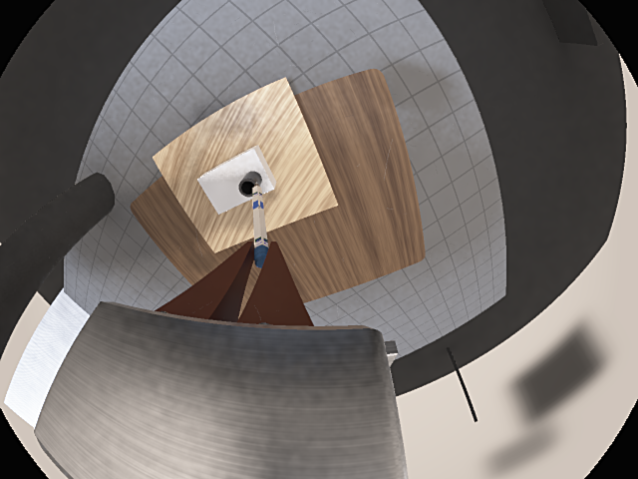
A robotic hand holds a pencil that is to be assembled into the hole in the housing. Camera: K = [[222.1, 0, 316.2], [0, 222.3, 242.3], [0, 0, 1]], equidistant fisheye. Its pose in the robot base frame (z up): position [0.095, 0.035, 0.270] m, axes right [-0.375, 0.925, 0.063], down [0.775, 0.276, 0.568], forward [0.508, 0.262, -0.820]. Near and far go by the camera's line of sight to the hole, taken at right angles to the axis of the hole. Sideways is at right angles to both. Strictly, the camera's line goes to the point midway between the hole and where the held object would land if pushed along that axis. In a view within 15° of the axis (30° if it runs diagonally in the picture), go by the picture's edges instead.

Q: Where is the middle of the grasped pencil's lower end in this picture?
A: [256, 182]
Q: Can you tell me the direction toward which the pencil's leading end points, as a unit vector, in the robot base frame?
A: [0.00, -0.21, -0.98]
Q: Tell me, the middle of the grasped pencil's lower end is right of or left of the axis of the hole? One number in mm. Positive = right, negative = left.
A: 4.8
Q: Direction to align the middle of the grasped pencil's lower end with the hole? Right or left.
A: Left
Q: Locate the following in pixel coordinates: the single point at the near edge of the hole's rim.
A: [251, 182]
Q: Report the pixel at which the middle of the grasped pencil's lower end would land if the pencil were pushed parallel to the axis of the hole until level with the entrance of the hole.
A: [256, 182]
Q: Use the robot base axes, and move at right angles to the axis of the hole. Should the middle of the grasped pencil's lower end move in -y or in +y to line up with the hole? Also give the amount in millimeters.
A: -y, 6.9 mm
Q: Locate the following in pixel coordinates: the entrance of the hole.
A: [248, 187]
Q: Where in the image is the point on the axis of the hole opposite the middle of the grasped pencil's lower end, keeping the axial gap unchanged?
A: [248, 188]
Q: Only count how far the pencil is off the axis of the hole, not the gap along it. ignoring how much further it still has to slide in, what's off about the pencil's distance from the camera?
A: it's too close
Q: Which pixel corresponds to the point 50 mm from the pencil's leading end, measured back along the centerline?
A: [258, 207]
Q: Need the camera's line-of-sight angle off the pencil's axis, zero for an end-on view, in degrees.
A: 23 degrees
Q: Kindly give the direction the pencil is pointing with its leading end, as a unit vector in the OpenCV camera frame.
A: [-0.25, -0.61, 0.75]
